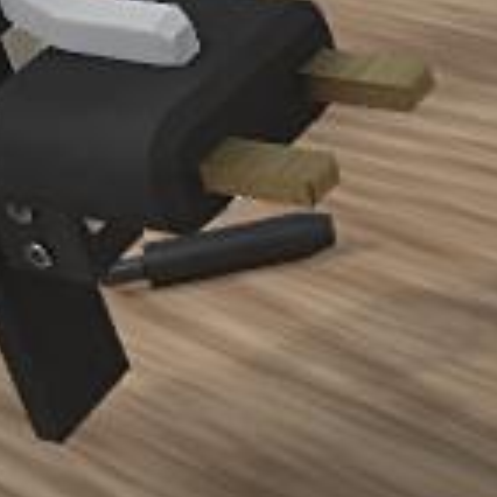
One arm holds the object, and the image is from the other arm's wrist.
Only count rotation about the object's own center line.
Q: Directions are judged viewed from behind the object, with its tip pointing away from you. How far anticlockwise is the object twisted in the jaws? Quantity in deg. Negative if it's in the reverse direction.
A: 5
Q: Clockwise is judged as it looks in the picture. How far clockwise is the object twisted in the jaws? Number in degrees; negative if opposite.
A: 5
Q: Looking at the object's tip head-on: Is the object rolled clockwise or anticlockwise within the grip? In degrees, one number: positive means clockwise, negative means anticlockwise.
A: 5
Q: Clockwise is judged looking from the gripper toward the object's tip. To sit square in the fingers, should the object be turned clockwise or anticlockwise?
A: clockwise
